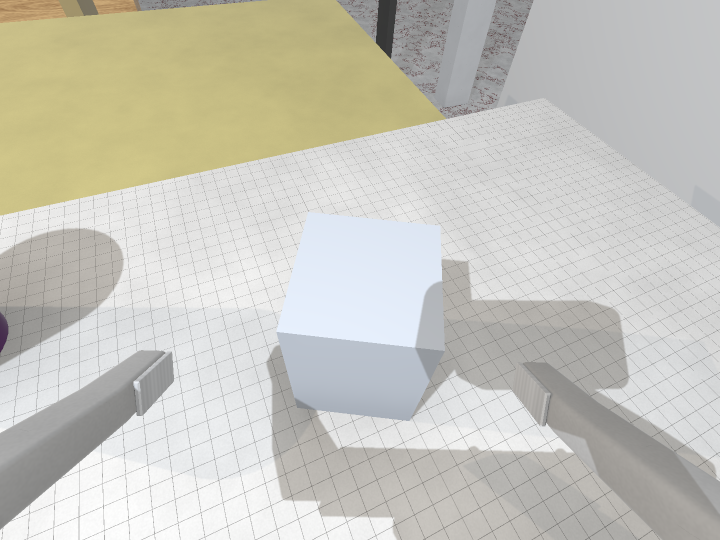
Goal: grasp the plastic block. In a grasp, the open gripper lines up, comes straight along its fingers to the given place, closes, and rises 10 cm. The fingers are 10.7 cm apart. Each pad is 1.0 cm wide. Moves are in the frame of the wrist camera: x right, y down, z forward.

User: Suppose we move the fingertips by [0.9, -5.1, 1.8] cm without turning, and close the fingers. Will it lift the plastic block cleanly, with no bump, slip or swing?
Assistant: No.

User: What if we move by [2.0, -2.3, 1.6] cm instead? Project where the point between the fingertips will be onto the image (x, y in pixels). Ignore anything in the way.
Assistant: [403, 296]

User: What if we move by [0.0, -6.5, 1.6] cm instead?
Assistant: [347, 178]
